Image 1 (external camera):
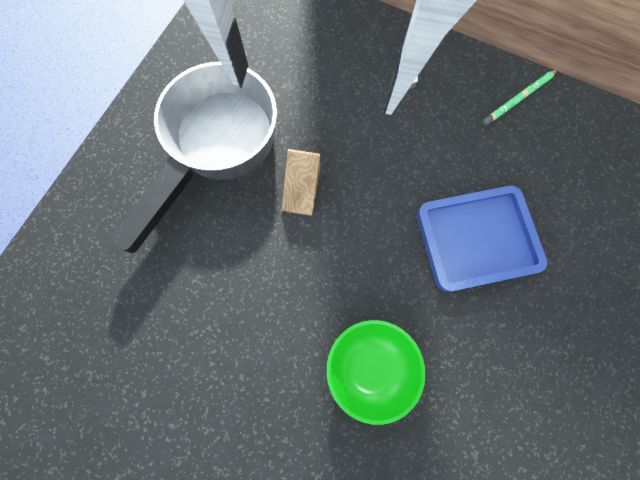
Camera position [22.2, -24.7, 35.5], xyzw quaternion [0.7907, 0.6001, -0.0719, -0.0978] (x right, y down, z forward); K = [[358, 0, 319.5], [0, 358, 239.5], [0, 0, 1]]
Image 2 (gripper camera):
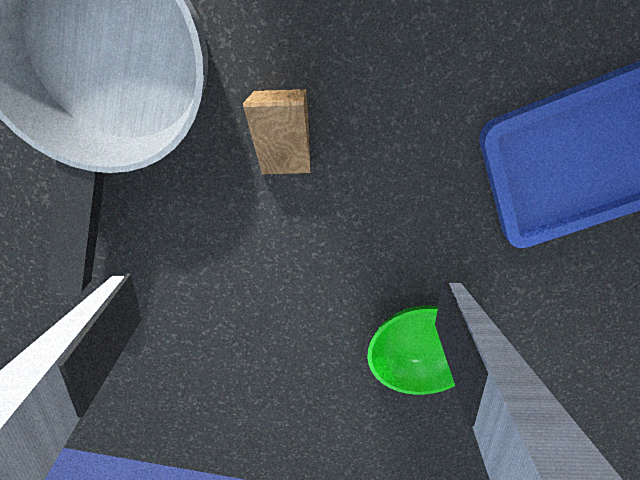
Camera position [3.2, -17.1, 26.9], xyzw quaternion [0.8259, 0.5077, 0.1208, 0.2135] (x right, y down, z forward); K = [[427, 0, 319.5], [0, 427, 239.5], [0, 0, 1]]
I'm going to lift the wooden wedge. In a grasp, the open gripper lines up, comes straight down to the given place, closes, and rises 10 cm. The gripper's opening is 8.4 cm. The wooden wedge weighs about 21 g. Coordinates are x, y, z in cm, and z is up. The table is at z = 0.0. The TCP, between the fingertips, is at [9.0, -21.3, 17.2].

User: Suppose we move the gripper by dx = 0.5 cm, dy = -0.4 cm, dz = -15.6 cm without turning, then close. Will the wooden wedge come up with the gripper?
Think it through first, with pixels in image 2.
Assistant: Open fingertips: [237, 154] and [376, 156]
Their height above the table: 1.6 cm
Way in: clear.
The fingers overlap it by 0.4 cm from their tips.
They meet a corner or a slope.
That's too steep for friction to hold.
Answer: No.

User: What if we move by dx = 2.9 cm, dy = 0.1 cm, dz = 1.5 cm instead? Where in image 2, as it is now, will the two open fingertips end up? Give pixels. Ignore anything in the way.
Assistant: [185, 402] and [490, 409]

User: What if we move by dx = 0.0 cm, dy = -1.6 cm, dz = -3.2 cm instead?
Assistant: [137, 259] and [375, 263]

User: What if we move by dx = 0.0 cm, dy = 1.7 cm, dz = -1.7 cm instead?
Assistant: [202, 243] and [478, 248]

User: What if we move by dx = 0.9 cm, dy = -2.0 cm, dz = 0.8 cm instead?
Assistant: [92, 363] and [389, 369]

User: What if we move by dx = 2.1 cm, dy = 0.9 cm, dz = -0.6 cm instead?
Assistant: [212, 324] and [486, 330]

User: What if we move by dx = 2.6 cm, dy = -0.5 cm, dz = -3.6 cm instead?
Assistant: [207, 295] and [427, 300]
